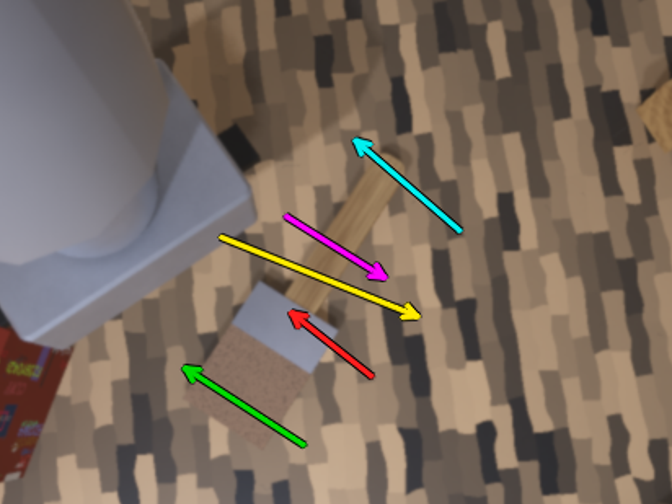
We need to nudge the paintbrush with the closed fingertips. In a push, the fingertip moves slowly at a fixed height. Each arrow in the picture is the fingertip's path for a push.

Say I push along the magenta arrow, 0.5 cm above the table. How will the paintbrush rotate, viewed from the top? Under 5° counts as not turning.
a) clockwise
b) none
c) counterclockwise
a
